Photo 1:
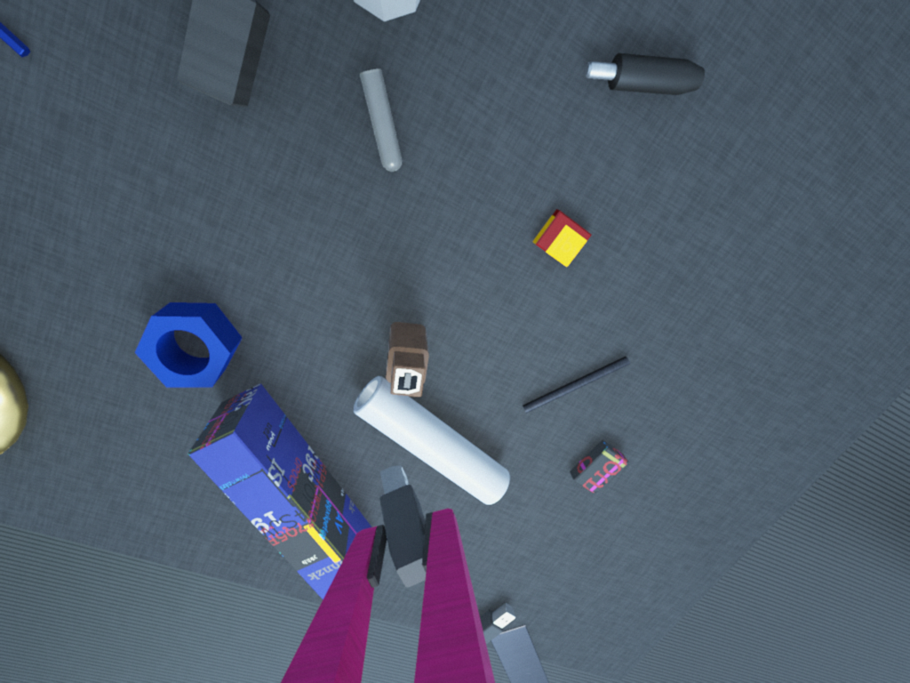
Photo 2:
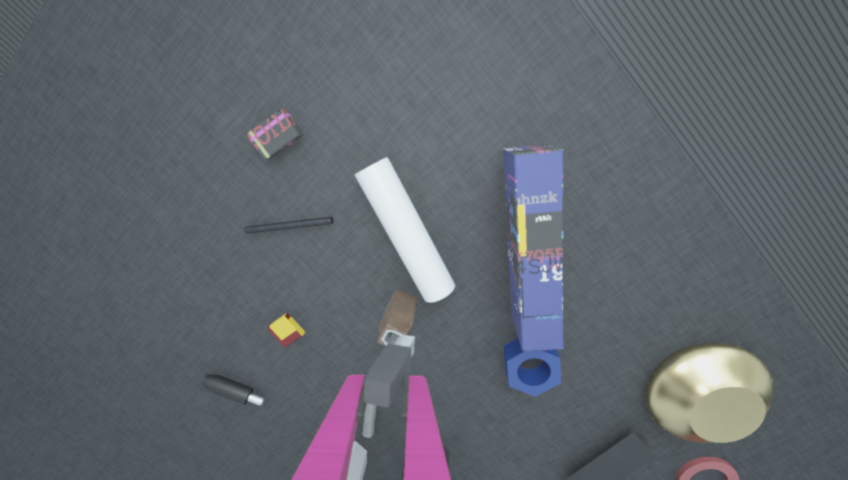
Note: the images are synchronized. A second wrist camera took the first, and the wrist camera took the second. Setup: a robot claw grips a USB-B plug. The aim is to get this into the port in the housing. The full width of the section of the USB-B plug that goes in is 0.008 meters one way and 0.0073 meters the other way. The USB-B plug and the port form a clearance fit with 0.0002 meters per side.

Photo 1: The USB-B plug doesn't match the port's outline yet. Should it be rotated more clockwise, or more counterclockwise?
It should be rotated more clockwise.
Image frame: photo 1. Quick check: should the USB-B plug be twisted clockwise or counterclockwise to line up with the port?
clockwise
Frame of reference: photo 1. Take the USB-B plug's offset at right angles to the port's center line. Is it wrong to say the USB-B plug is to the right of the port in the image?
Yes
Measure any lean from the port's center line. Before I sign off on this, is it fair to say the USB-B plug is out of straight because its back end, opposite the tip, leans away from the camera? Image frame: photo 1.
Yes
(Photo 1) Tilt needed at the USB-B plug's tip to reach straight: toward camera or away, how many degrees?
Away, 4°
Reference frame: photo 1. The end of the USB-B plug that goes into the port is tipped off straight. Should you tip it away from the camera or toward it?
away
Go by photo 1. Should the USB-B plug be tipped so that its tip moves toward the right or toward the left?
Its tip should move toward the right.
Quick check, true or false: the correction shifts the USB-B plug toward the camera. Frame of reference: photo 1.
True
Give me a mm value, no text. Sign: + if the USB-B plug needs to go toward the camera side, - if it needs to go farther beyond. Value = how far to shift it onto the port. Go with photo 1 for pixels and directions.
20.5
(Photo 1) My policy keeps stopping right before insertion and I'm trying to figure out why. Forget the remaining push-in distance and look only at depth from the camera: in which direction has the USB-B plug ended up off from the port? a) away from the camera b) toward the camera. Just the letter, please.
a
